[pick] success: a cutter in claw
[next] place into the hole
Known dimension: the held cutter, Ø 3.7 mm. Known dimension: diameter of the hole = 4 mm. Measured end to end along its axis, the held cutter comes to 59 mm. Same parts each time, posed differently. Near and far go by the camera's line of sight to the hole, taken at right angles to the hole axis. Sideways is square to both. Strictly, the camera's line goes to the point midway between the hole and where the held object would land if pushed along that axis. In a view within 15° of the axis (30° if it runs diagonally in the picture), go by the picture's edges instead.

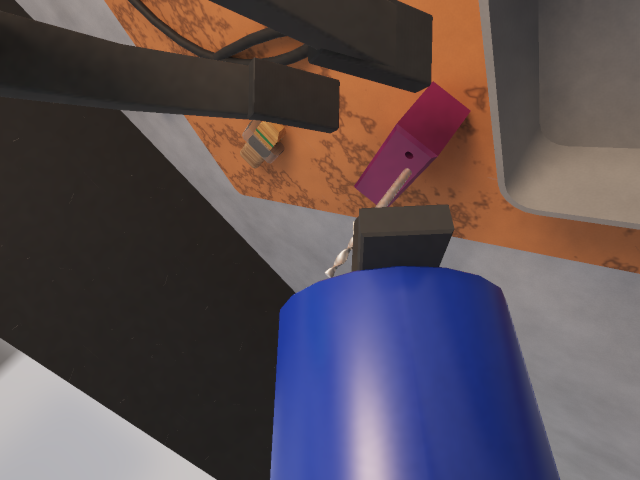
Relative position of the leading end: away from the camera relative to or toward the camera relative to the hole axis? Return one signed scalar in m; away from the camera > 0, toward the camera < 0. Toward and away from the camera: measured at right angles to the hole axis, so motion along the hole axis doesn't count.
-0.0015
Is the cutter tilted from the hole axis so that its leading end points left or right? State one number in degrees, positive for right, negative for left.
0
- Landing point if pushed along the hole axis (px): (417, 158)
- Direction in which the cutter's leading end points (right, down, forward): [0.57, -0.71, 0.42]

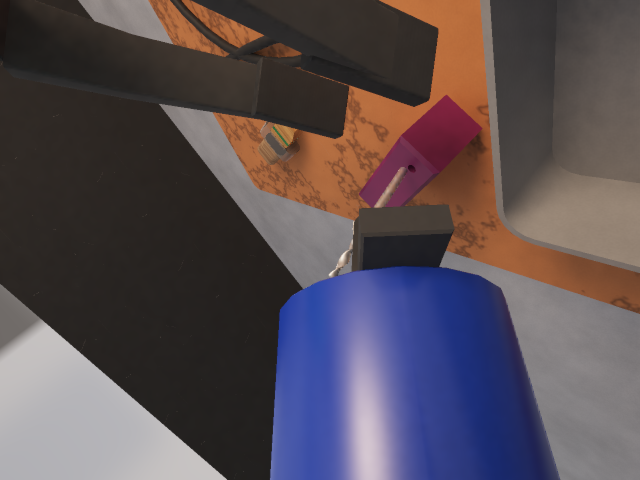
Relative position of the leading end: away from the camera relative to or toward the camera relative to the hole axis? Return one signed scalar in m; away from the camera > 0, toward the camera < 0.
0.0010
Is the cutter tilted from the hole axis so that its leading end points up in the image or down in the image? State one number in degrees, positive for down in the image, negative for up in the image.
-10
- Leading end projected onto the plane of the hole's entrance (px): (407, 166)
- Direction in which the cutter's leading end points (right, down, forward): [0.52, -0.73, 0.44]

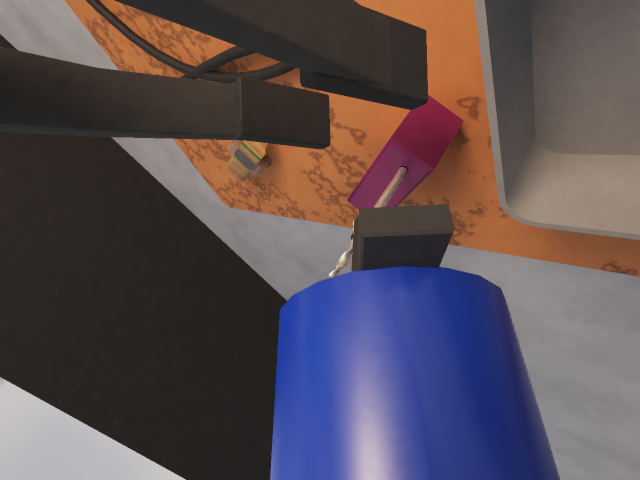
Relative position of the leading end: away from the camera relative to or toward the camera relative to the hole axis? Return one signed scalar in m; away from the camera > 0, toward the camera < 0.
0.0000
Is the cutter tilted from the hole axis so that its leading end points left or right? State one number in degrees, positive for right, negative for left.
0
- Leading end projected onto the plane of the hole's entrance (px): (404, 169)
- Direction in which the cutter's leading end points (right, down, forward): [0.52, -0.73, 0.44]

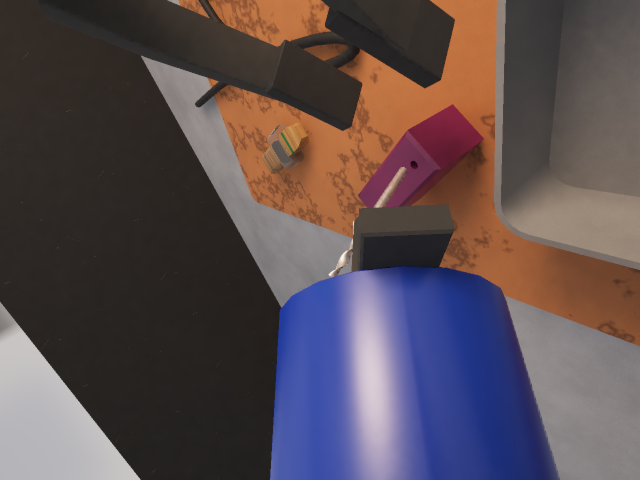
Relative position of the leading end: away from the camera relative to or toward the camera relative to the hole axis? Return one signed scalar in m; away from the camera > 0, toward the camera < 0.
-0.0010
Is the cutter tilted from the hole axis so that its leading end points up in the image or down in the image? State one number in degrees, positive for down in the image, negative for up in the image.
-18
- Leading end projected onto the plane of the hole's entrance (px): (414, 162)
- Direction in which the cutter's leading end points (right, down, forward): [0.52, -0.73, 0.44]
